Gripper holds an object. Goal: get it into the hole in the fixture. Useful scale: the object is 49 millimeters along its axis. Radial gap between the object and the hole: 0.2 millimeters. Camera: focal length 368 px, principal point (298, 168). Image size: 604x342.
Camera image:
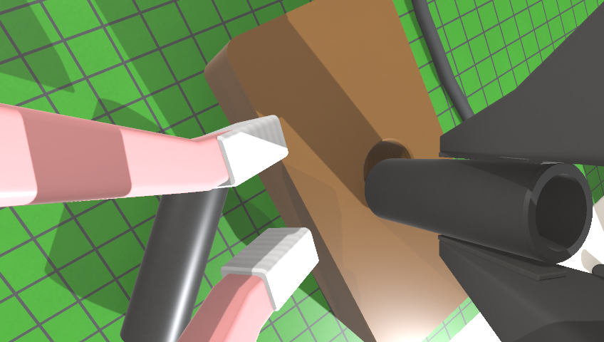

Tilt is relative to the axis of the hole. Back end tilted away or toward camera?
toward
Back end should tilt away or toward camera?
away
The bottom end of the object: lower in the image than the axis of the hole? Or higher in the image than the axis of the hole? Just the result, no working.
Lower
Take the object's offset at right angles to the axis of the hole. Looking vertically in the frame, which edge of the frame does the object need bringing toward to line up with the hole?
The top edge
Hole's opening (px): (390, 170)
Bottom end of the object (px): (390, 189)
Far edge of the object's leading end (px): (415, 192)
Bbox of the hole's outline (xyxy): [364, 140, 414, 200]
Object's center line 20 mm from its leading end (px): (439, 195)
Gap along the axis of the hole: 2.1 mm
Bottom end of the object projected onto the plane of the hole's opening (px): (386, 188)
